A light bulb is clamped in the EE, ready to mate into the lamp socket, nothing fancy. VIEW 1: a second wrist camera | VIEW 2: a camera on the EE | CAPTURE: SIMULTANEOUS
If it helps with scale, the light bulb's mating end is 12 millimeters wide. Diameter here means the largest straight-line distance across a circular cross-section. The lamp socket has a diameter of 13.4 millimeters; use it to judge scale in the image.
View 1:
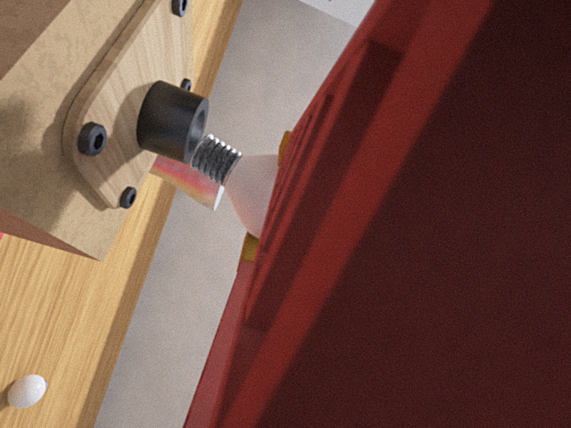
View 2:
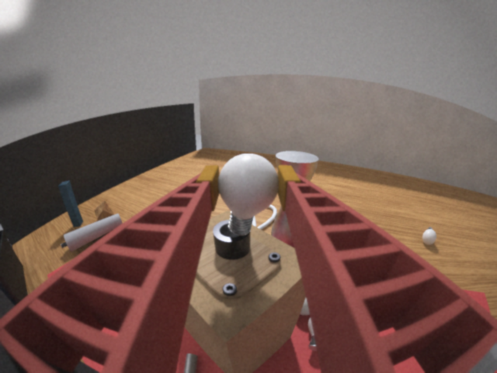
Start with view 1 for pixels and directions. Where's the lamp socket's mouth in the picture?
(196, 132)

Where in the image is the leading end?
(200, 150)

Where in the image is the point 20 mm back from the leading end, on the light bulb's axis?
(257, 185)

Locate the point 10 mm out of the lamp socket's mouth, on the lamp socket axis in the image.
(229, 144)

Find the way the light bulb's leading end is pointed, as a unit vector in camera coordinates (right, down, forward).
[-0.85, -0.52, -0.07]

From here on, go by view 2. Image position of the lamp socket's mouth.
(231, 229)

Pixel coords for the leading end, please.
(239, 227)

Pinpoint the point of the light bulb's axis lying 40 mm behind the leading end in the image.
(253, 159)

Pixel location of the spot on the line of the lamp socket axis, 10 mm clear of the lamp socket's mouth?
(230, 214)

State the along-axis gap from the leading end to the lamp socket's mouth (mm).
2.6 mm

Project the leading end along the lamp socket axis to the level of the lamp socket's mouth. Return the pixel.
(239, 231)

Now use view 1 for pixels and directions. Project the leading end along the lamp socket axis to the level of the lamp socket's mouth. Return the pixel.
(191, 147)

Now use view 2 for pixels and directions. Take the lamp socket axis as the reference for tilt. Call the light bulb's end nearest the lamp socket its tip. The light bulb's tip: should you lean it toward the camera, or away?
toward

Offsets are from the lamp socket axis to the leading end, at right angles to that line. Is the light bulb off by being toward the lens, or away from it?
Toward the lens, 2.0 mm.

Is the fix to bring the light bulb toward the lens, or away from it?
Away from the lens, 2.0 mm.

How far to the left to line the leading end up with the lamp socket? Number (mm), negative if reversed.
4.3

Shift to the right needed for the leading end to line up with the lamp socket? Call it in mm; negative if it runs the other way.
-4.3
